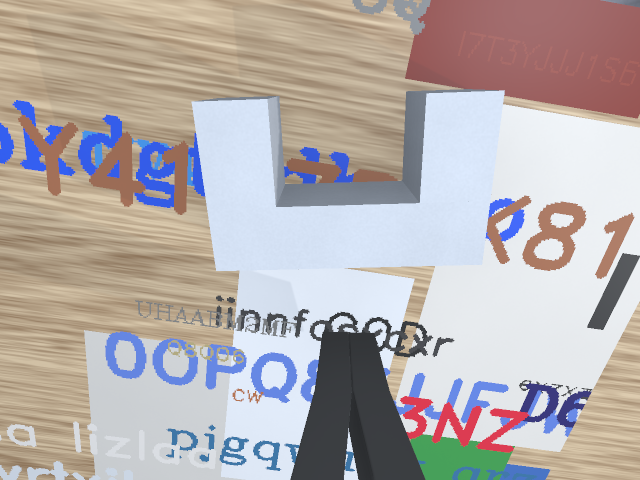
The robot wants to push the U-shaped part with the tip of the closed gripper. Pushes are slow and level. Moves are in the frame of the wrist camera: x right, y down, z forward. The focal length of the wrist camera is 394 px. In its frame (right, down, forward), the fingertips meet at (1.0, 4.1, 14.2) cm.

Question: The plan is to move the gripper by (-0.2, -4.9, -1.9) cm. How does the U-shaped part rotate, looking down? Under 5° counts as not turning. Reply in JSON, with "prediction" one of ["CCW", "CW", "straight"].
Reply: {"prediction": "straight"}

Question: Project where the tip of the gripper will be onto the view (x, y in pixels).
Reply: (343, 213)

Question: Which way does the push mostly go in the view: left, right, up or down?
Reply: up

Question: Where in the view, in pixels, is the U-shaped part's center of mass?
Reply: (345, 191)

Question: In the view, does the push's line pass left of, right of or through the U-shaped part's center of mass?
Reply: Through it

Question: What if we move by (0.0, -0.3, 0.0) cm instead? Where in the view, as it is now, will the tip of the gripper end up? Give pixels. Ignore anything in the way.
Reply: (347, 343)
